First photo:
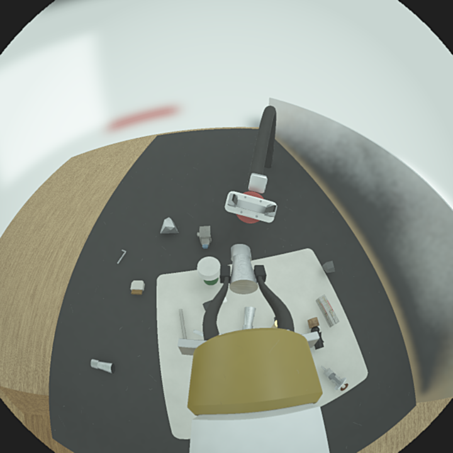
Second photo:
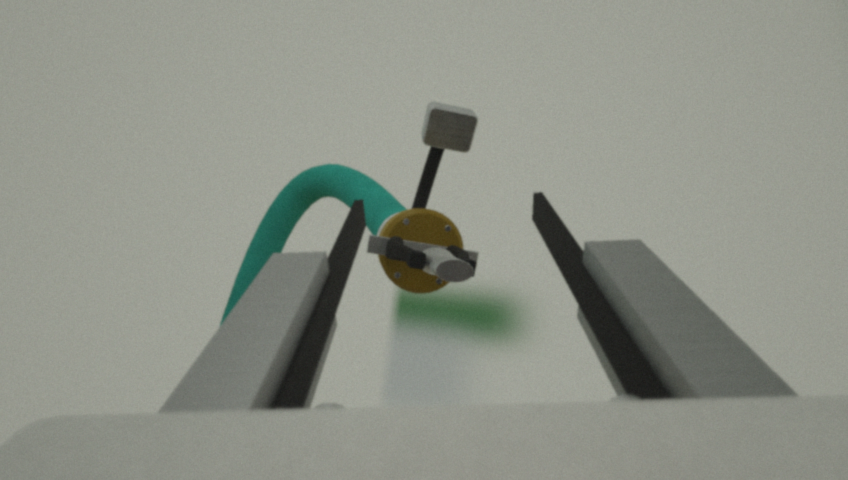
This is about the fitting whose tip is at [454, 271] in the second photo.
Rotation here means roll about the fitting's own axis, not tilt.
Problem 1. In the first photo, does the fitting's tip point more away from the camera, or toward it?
away
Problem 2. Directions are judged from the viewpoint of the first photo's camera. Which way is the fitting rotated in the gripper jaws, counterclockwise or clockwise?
clockwise
